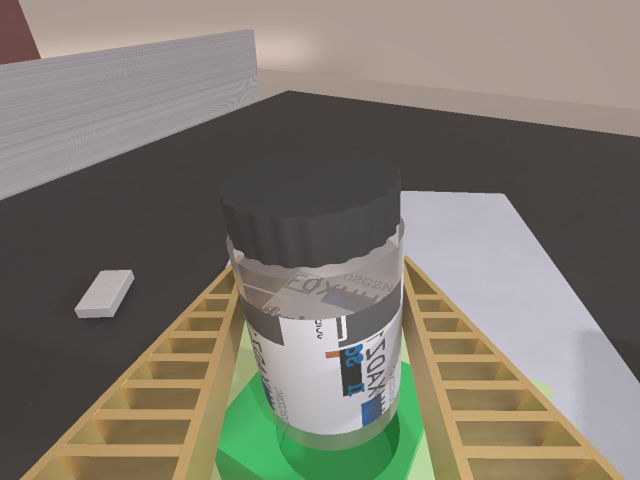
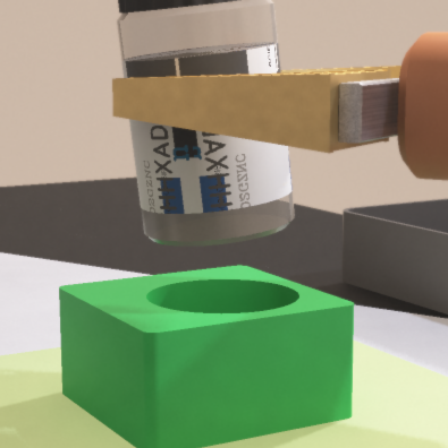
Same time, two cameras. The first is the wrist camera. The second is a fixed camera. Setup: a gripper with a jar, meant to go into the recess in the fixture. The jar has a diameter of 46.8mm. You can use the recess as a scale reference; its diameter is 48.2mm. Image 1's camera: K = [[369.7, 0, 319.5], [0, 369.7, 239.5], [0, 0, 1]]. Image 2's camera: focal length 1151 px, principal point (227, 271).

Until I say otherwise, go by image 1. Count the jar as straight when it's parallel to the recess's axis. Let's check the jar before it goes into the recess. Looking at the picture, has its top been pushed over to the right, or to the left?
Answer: Left

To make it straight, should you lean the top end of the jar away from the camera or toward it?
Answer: toward

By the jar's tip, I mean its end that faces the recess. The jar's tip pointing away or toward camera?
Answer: toward

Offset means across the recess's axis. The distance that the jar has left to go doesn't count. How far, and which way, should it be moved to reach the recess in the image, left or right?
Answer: 2 mm right

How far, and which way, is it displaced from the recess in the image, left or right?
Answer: 2 mm left
